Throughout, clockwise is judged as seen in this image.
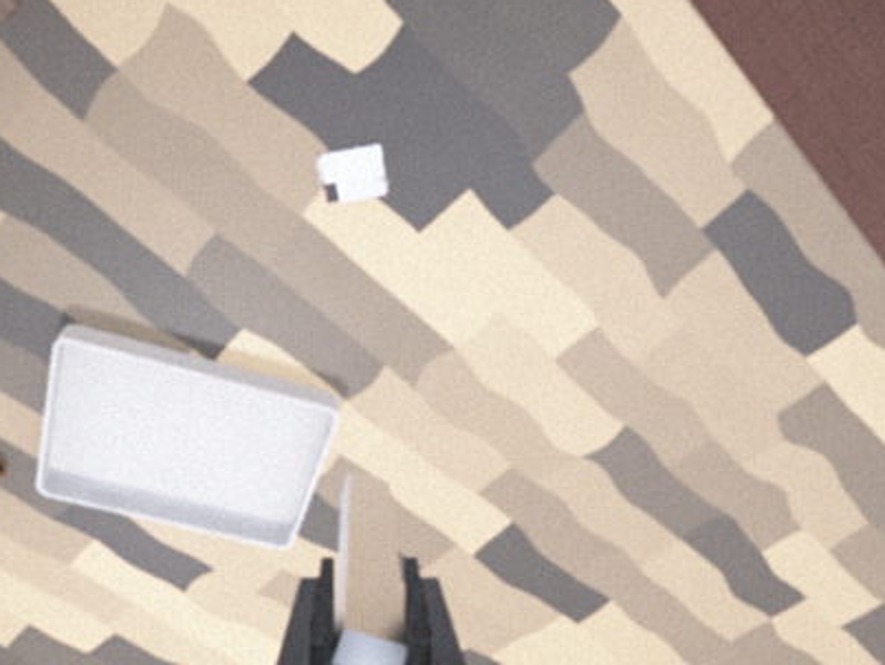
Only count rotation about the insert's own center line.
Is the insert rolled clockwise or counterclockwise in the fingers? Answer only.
clockwise

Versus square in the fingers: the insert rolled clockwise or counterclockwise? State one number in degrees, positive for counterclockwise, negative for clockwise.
-18
